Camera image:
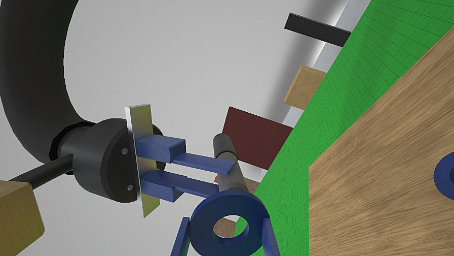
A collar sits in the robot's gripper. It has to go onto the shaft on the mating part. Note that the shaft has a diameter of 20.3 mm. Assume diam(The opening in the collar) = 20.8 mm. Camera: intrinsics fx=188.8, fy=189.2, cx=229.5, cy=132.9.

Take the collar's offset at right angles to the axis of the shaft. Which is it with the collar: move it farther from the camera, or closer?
Move it closer to the camera, 4.5 mm.

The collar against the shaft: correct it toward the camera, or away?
toward the camera

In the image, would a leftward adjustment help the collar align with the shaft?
No
